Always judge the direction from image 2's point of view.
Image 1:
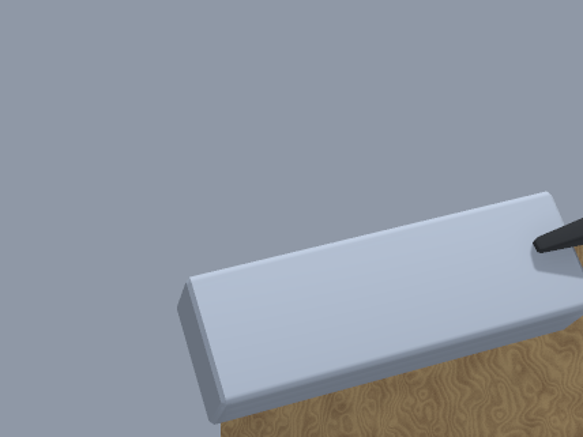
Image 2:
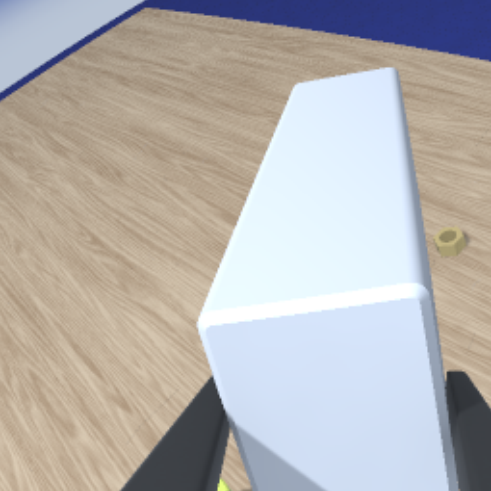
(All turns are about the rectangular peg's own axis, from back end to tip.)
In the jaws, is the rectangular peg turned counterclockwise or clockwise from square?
Counterclockwise
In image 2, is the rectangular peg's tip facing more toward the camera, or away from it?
Away
